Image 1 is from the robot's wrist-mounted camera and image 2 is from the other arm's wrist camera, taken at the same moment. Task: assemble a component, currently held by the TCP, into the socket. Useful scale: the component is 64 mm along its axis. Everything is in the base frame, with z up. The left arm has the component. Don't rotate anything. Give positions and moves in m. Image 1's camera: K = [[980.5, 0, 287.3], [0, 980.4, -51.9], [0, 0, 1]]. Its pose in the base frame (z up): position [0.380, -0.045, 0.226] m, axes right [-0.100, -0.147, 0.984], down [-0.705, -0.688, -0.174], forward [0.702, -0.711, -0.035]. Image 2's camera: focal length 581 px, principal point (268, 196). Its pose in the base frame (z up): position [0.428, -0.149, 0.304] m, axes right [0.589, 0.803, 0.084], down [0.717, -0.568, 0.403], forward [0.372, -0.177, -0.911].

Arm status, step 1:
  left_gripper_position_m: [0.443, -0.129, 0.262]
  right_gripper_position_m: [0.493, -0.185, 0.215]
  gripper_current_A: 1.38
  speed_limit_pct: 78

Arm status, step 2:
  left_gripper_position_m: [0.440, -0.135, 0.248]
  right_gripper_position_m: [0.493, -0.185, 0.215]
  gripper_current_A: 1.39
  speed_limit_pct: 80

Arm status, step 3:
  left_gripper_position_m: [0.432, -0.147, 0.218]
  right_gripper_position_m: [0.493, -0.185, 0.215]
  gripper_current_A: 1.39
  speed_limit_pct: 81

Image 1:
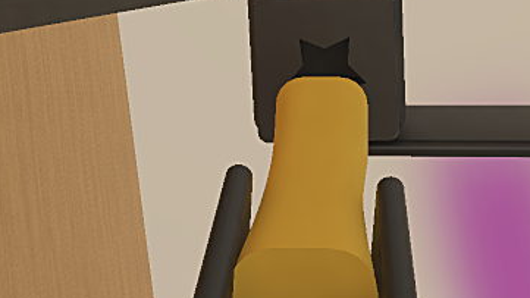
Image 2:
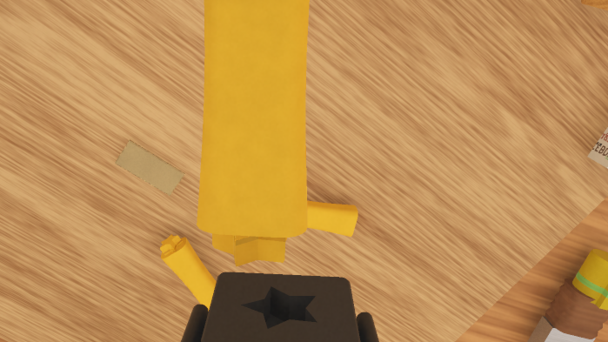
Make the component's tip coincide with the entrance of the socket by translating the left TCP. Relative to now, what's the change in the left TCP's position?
[0.011, -0.002, 0.002]
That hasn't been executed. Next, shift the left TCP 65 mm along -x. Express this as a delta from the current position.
[-0.065, 0.000, 0.000]
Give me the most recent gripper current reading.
1.39 A
